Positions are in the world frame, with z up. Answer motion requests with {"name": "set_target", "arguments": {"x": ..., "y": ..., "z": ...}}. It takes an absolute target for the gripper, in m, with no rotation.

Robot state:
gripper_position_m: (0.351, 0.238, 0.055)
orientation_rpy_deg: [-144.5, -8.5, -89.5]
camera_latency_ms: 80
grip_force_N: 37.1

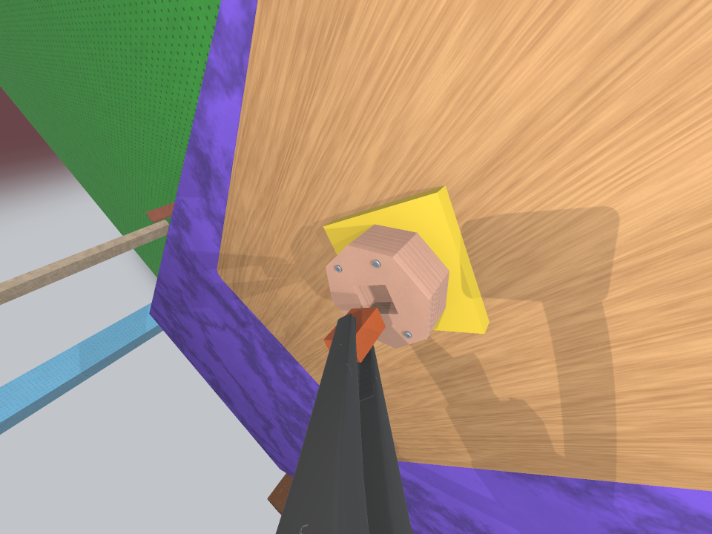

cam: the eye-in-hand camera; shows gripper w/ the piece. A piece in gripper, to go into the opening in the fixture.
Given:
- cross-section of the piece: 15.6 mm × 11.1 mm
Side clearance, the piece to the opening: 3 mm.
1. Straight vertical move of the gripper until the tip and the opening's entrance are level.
{"name": "set_target", "arguments": {"x": 0.351, "y": 0.238, "z": 0.045}}
